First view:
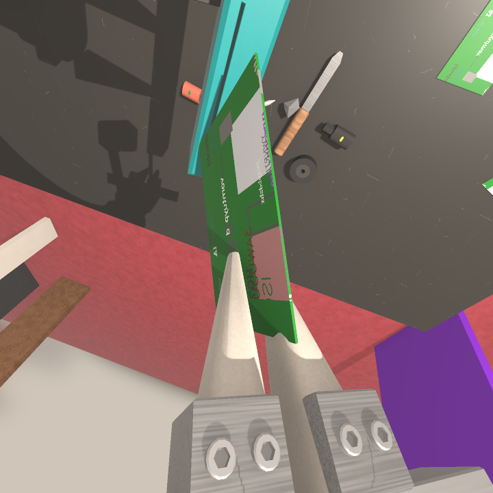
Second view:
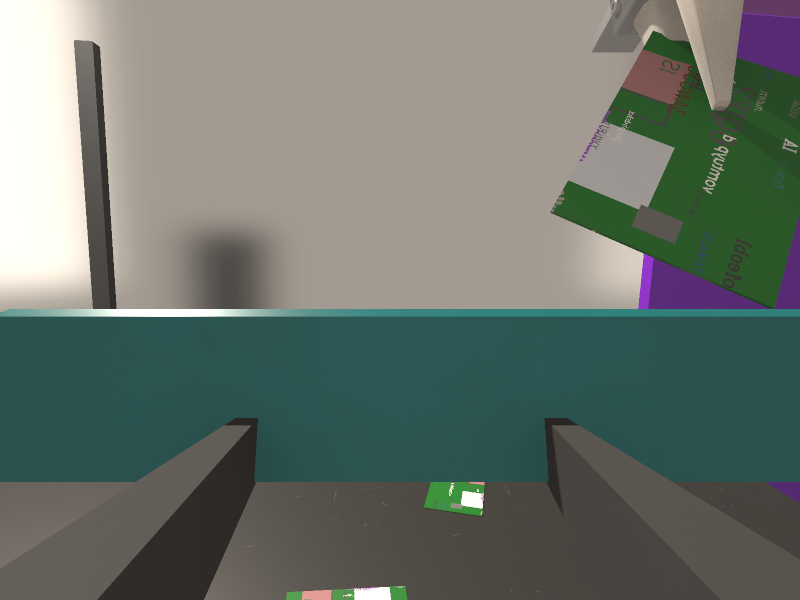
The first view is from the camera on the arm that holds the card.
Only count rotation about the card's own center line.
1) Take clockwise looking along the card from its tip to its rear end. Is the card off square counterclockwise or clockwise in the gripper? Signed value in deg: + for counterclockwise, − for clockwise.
9
